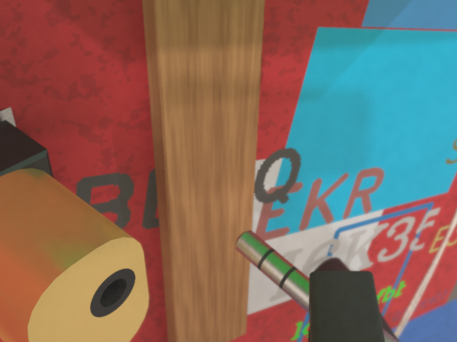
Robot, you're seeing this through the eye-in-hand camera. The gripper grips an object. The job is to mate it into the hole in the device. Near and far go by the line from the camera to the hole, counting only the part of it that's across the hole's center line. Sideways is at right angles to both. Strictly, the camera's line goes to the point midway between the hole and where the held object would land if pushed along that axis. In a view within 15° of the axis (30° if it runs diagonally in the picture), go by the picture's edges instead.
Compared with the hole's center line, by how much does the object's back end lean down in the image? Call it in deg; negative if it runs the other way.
6.3
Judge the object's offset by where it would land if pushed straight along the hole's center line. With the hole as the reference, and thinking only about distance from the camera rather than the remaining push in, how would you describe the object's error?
Further from the camera than the target
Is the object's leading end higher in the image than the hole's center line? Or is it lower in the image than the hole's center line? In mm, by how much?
higher, 26.8 mm
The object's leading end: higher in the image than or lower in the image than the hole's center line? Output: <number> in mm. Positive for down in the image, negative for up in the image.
-26.8
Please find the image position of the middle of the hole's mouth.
(113, 292)
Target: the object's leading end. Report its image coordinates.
(241, 238)
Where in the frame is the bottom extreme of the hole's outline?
(102, 306)
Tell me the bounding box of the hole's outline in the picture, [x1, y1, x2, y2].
[100, 278, 126, 306]
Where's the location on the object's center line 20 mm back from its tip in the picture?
(298, 286)
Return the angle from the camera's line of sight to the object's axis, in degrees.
66.9°
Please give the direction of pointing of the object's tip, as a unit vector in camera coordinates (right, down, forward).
[-0.76, -0.47, 0.46]
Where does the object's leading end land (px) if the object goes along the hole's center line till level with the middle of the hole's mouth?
(219, 224)
